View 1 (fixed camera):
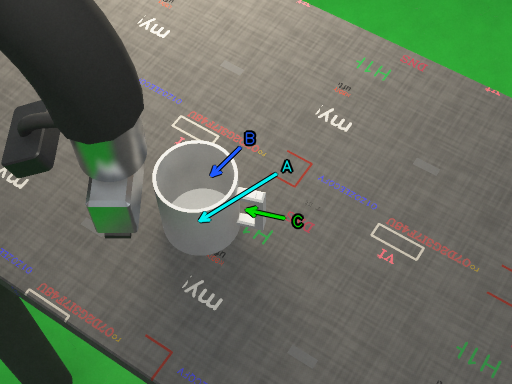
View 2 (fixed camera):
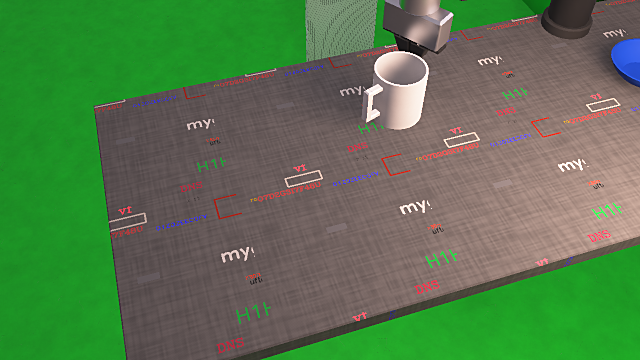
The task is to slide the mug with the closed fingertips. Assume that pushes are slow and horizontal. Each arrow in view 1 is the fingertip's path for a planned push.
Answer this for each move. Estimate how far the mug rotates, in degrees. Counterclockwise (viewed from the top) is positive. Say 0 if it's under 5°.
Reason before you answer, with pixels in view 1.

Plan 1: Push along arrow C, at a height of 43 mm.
Center of mass: (204, 203)
Path: (283, 218) to (247, 210)
Looking along the push, its line passes 1 mm right of the center of mass.
That leaves almost no lever to turn it.
Answer: 0
